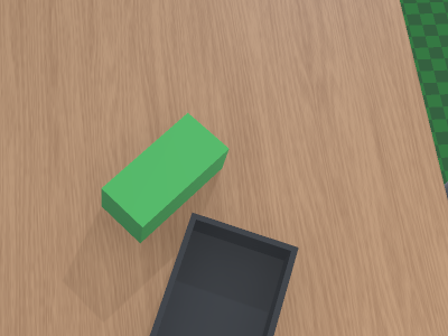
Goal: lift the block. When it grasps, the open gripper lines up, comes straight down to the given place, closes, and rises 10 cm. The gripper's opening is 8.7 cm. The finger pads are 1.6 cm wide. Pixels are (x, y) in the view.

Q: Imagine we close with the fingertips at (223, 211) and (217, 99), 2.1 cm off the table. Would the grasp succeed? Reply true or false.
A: false
